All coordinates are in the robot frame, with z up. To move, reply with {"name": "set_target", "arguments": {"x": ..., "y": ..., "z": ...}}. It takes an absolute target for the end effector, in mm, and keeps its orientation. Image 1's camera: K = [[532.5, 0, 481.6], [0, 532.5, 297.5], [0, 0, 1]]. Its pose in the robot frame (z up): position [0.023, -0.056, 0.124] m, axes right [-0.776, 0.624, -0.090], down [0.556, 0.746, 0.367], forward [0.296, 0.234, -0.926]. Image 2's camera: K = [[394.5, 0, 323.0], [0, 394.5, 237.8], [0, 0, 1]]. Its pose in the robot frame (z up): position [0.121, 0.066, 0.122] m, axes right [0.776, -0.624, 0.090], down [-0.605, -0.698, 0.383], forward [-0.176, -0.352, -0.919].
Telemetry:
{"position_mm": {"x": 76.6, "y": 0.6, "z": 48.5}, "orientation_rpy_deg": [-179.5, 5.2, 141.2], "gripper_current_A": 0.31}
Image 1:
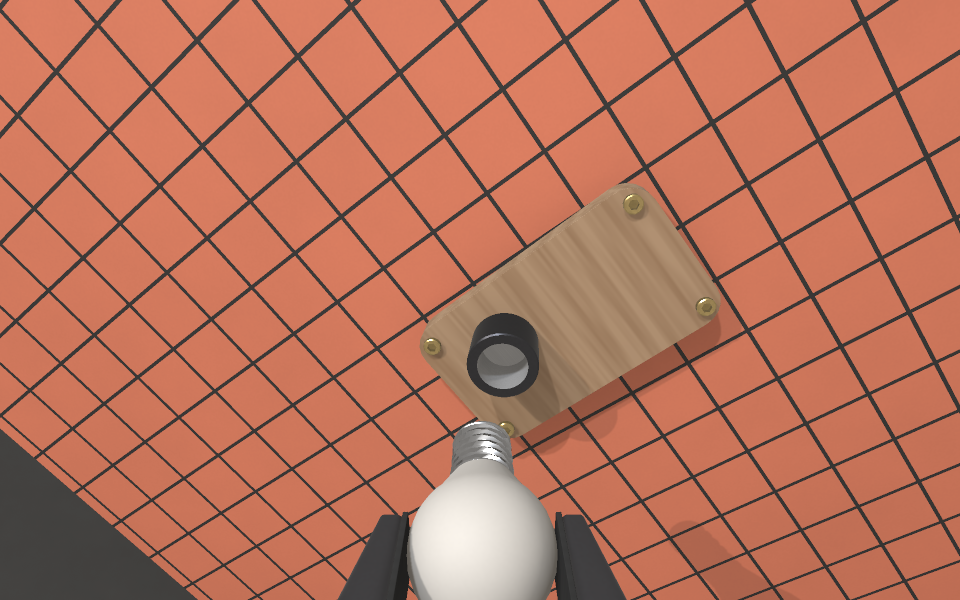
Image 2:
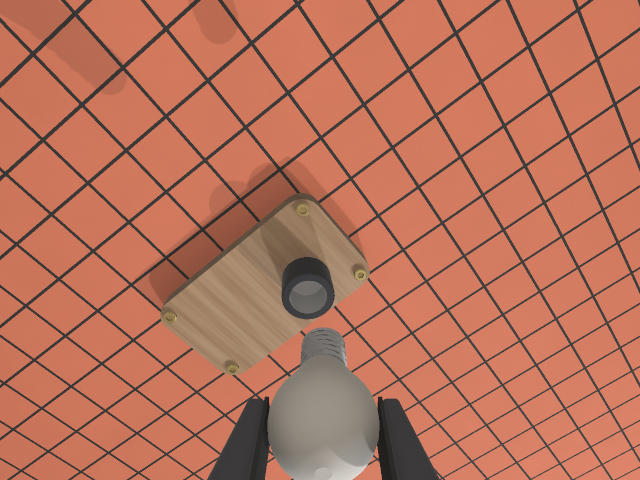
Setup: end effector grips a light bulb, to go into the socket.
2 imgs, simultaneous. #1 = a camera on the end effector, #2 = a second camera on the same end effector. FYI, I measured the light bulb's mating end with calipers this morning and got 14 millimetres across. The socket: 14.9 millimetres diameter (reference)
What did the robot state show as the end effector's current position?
{"x": 76.6, "y": 0.6, "z": 48.5}

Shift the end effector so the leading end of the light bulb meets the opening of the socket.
{"name": "set_target", "arguments": {"x": 72.7, "y": 0.5, "z": 15.5}}

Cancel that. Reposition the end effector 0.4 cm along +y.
{"name": "set_target", "arguments": {"x": 76.6, "y": 4.6, "z": 48.5}}
